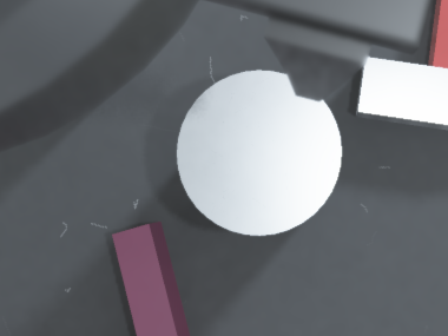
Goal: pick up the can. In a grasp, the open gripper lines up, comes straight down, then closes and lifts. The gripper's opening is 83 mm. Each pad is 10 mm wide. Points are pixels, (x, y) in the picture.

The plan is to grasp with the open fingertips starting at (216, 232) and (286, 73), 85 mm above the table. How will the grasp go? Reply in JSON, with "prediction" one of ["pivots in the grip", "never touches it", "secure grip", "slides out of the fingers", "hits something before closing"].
{"prediction": "secure grip"}
